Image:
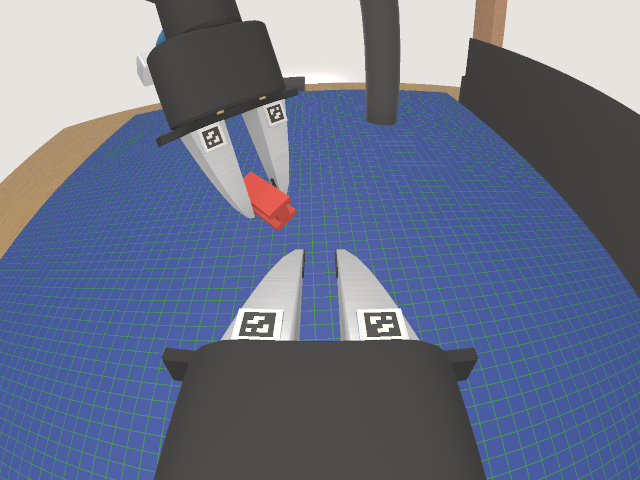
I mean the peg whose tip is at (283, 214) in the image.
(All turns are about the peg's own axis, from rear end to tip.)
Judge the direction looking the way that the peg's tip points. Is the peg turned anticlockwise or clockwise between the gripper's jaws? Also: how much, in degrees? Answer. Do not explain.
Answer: clockwise, 19°
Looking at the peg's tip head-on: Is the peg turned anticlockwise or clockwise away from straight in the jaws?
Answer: anticlockwise
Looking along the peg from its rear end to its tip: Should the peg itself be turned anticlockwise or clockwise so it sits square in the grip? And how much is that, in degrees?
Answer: anticlockwise, 19°
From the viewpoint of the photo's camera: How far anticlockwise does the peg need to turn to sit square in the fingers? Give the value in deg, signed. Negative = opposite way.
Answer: -19
